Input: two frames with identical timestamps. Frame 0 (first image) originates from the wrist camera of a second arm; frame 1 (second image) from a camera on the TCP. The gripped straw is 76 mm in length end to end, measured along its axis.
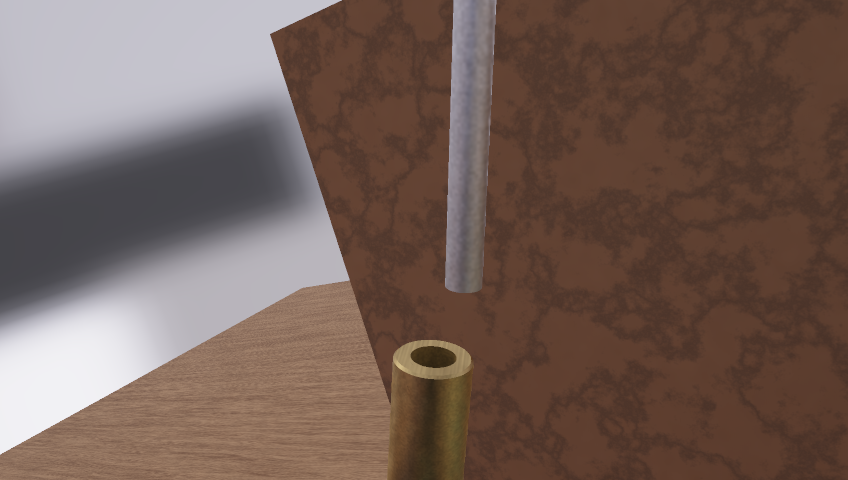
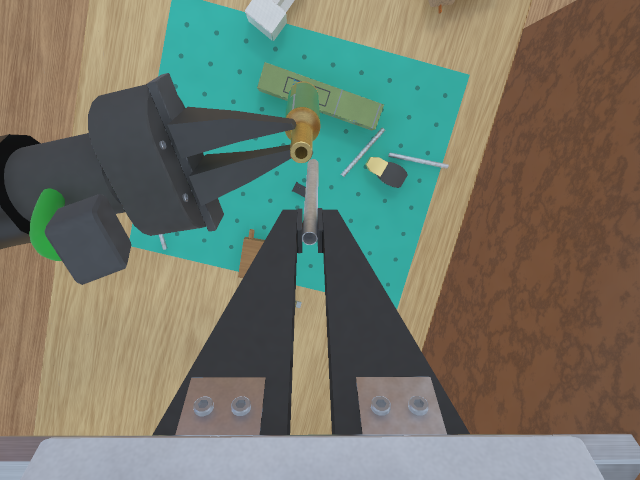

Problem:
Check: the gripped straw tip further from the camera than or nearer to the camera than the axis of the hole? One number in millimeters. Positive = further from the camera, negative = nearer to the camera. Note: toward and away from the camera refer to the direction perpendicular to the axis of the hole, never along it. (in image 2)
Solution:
2.5

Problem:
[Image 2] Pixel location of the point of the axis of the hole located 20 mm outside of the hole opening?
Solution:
(300, 167)

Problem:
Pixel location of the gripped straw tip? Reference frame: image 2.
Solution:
(313, 164)

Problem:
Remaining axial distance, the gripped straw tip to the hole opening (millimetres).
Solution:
9.6 mm

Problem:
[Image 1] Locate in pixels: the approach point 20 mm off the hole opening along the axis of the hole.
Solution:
(442, 229)

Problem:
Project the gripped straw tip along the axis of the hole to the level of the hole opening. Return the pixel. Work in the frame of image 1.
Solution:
(458, 342)

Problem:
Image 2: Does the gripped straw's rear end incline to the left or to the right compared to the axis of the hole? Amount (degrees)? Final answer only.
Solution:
1° left

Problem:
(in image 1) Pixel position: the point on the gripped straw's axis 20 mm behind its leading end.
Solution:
(468, 158)

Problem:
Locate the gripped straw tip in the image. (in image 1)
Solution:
(463, 286)

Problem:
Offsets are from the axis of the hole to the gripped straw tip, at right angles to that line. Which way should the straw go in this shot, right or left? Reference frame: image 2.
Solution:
It should go left.

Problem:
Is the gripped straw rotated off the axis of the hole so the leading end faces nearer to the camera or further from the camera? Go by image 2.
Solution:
further

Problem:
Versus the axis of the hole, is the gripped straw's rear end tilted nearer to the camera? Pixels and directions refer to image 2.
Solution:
yes

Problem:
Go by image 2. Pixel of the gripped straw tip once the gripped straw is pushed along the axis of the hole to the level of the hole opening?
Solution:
(312, 157)

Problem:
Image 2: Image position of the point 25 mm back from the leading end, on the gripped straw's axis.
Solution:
(312, 183)

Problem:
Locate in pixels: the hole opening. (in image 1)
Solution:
(433, 356)

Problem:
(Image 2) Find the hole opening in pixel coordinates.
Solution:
(301, 152)

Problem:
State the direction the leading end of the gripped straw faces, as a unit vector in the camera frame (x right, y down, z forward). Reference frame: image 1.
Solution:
[-0.02, 0.95, 0.31]

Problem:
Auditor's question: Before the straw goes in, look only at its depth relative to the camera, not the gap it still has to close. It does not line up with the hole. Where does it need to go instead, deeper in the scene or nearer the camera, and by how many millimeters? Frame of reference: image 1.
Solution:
Nearer the camera, 5.7 mm

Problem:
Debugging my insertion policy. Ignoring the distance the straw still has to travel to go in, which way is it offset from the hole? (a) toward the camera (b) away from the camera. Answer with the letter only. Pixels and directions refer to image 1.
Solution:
b
